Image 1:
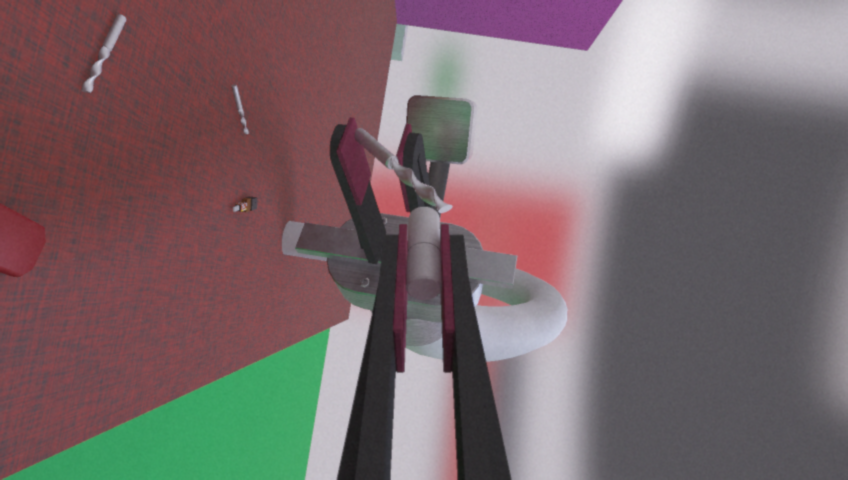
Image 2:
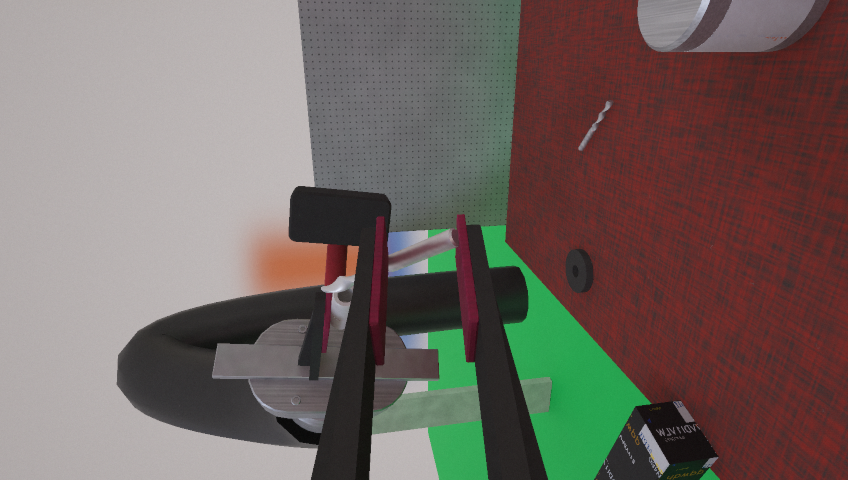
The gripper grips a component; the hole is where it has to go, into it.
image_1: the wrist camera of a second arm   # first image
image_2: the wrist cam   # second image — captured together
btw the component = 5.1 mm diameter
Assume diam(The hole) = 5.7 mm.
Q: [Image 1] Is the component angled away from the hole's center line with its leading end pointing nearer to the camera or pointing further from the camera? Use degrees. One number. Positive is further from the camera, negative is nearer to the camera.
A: -1
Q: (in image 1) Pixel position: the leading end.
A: (445, 208)
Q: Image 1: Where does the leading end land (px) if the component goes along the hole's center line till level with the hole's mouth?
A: (446, 218)
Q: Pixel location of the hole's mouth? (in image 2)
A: (345, 294)
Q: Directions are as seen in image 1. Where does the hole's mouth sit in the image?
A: (424, 218)
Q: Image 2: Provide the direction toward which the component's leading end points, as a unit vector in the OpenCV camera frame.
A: [-0.72, 0.31, 0.63]
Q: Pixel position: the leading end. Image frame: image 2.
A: (327, 289)
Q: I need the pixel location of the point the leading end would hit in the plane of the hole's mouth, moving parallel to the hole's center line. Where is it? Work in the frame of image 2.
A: (326, 294)
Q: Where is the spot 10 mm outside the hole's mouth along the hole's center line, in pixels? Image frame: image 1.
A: (424, 197)
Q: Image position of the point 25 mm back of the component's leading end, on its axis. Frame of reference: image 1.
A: (402, 171)
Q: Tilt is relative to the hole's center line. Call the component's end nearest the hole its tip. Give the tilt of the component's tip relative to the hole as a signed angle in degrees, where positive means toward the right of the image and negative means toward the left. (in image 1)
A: +33°
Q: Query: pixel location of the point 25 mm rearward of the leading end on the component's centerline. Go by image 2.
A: (375, 269)
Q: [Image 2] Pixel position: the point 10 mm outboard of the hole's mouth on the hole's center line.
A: (347, 284)
